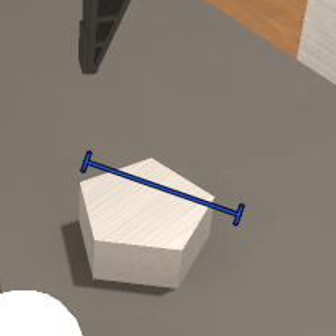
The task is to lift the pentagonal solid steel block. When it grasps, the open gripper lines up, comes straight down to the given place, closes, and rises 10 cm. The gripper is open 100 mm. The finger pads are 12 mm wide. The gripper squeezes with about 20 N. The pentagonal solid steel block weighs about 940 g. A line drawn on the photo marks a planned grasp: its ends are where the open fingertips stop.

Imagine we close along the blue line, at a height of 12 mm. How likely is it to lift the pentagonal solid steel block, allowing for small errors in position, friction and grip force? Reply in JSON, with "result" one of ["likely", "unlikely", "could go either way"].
{"result": "unlikely"}
